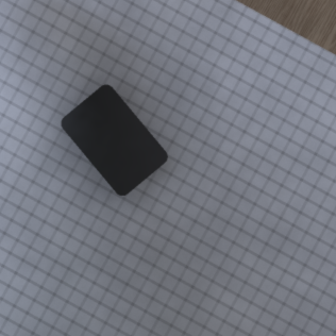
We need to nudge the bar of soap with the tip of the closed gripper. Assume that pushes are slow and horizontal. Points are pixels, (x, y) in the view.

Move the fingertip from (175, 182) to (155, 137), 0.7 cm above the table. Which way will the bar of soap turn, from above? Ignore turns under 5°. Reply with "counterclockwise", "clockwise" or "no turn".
counterclockwise

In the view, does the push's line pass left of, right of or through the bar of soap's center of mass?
Right of it

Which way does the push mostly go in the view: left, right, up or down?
up
